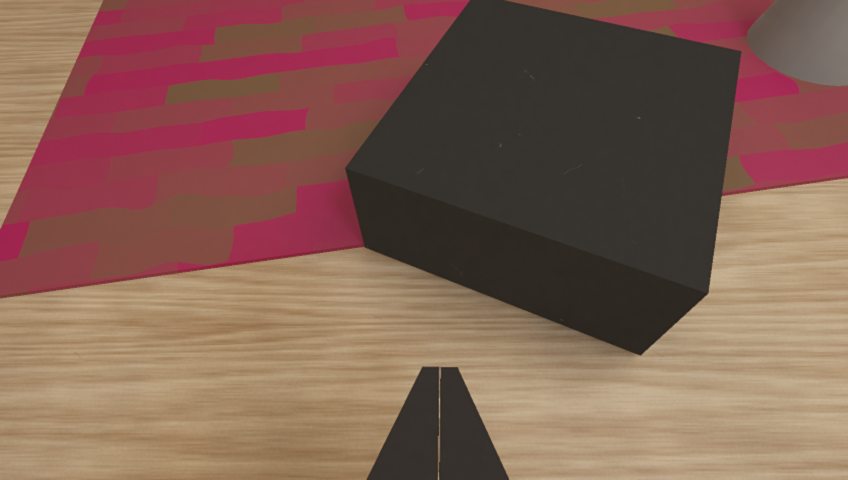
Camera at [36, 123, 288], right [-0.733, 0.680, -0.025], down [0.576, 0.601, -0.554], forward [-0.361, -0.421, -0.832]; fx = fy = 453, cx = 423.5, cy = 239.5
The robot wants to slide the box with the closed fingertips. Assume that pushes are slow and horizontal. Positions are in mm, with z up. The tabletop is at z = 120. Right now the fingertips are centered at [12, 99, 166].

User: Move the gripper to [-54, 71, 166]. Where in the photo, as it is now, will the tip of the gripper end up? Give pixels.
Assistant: [522, 194]

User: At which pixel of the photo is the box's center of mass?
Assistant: [547, 152]

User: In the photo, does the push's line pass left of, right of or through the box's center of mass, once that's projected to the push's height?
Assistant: Through it

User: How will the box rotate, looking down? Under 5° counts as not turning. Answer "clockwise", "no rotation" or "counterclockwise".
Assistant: no rotation

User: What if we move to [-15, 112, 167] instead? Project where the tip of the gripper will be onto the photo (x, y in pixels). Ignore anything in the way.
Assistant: [545, 352]
